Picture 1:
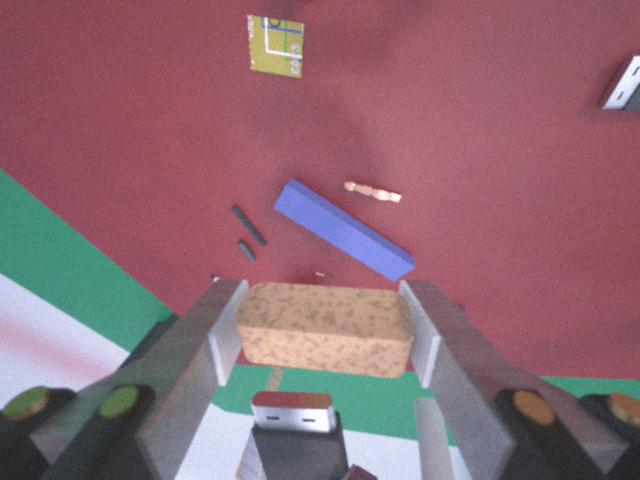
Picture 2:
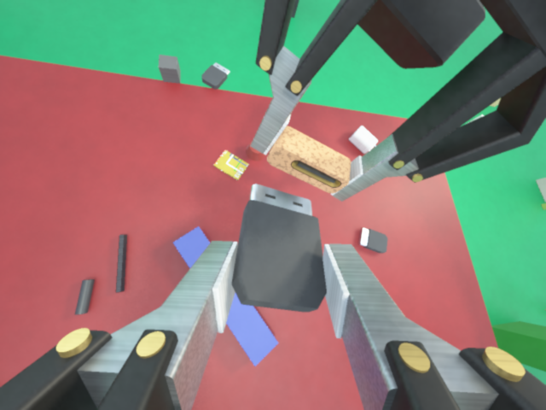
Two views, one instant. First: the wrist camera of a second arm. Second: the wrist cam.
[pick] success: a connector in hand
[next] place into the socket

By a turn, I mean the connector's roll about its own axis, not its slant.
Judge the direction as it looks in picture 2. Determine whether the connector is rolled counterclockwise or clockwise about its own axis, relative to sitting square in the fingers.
Clockwise

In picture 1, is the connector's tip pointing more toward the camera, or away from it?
Toward
